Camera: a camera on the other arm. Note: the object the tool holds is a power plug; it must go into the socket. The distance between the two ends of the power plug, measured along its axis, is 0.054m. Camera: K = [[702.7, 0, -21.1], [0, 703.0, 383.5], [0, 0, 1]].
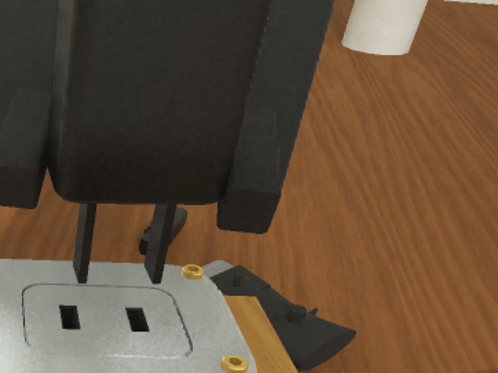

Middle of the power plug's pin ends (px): [115, 276]
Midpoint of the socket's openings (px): [103, 318]
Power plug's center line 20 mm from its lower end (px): [133, 162]
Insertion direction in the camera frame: [-0.03, 0.78, 0.63]
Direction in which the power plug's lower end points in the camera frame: [-0.02, 0.80, 0.60]
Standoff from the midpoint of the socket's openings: 11.1 mm
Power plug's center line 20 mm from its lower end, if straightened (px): [135, 163]
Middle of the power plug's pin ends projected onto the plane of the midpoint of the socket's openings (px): [106, 329]
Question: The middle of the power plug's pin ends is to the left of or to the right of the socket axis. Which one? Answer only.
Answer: Right
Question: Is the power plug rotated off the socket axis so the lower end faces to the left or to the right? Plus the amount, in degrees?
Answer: 0.9 degrees right
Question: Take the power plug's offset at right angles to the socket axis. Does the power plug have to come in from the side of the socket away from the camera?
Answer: No
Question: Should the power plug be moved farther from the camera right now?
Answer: Yes
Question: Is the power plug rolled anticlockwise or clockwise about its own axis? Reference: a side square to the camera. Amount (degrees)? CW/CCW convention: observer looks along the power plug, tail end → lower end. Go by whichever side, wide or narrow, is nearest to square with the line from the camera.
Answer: 14.7 degrees anticlockwise
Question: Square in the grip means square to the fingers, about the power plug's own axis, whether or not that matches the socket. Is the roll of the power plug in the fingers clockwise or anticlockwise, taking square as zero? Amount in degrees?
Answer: 13.9 degrees anticlockwise
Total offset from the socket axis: 3.6 mm
